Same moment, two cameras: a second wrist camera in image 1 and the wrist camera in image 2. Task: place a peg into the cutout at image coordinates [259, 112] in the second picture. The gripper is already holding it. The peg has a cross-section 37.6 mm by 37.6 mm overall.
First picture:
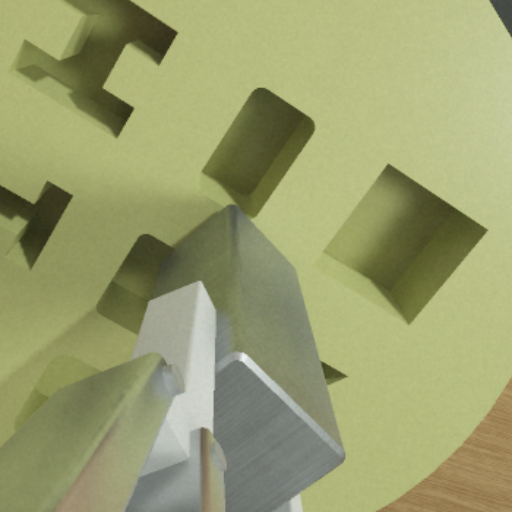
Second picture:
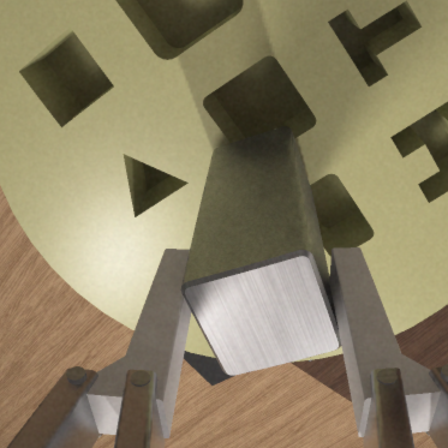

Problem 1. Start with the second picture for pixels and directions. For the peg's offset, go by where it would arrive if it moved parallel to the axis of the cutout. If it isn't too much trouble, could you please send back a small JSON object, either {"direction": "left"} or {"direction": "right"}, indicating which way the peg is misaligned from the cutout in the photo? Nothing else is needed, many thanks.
{"direction": "right"}
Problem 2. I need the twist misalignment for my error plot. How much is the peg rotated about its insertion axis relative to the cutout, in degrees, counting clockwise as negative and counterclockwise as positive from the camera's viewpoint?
-15°
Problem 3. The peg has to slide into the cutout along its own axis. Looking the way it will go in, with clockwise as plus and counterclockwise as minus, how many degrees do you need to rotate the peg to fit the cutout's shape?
-15°
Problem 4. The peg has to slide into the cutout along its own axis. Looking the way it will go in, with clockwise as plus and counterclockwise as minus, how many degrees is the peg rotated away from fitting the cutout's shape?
+15°
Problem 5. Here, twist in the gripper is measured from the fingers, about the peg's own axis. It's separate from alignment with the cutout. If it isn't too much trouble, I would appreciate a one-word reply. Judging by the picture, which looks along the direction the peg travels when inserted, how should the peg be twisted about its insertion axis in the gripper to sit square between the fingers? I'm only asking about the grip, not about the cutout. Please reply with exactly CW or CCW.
CW
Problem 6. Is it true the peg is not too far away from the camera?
No
